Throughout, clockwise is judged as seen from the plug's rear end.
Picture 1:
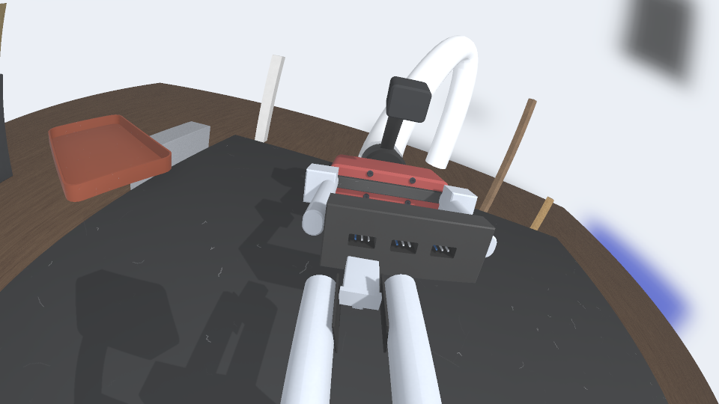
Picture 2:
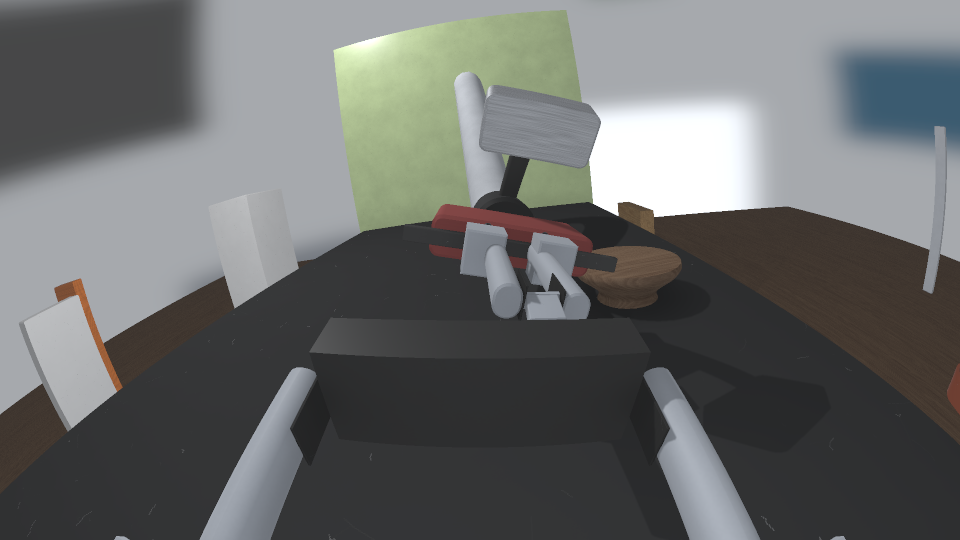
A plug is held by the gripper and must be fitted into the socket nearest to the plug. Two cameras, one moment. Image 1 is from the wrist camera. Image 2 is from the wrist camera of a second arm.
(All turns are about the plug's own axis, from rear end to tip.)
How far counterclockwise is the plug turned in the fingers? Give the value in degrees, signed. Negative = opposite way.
-11
